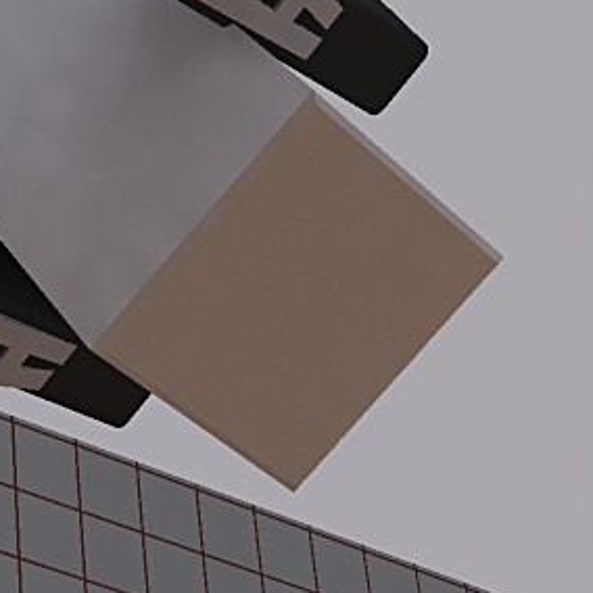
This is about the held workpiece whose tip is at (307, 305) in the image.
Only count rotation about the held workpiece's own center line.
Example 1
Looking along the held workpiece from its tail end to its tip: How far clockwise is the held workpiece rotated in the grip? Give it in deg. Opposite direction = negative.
-6.9
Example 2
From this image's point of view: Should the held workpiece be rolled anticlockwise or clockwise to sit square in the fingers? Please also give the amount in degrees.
6.9° anticlockwise
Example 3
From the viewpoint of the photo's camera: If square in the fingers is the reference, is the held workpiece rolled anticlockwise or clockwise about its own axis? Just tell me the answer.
Clockwise
